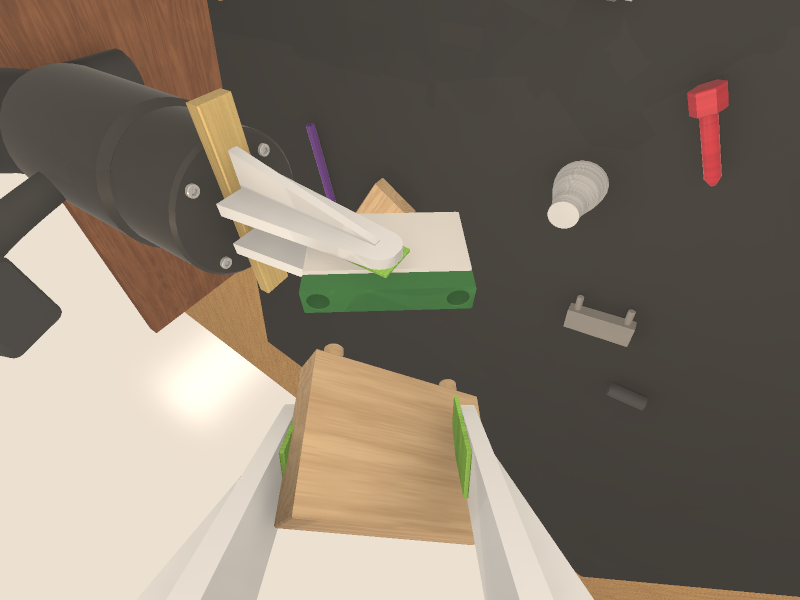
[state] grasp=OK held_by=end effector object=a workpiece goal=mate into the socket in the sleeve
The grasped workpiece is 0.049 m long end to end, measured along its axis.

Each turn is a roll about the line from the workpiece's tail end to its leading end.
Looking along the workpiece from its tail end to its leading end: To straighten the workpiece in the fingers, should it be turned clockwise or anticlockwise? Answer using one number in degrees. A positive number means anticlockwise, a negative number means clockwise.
32
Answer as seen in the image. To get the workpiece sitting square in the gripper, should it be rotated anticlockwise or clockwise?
anticlockwise
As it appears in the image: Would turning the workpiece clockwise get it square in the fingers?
no
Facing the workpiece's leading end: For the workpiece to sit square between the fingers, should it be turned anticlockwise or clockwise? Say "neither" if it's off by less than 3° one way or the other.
clockwise
